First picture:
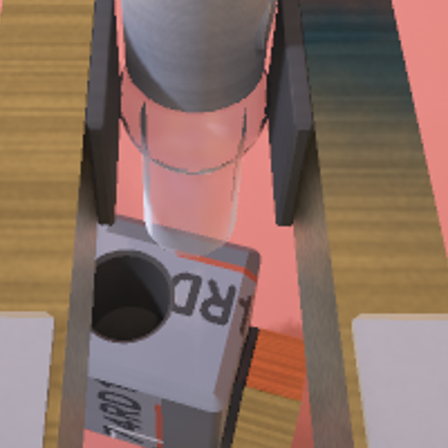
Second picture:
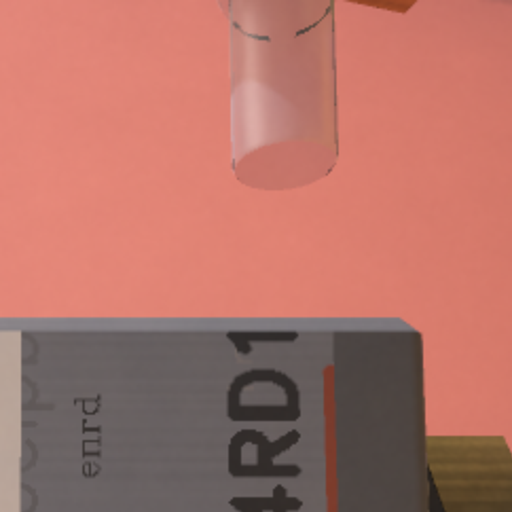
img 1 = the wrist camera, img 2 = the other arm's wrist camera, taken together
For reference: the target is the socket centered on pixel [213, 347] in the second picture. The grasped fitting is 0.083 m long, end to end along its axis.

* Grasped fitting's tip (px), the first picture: [190, 217]
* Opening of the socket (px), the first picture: [125, 294]
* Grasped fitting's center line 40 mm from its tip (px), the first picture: [195, 44]
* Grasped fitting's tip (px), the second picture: [284, 167]
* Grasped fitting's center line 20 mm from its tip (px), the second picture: [281, 26]
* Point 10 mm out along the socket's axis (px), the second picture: [212, 271]
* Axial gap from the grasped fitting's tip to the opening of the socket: 2.58 cm
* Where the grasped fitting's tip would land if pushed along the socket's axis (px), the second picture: [288, 355]
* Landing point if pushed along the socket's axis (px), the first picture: [188, 291]

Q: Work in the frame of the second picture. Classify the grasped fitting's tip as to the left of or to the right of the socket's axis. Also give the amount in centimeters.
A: Right, 0.96 cm

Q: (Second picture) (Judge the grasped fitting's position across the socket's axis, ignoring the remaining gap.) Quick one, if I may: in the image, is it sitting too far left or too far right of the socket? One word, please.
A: right

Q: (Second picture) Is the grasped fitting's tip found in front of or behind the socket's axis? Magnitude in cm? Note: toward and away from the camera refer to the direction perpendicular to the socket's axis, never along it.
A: Behind, 0.55 cm
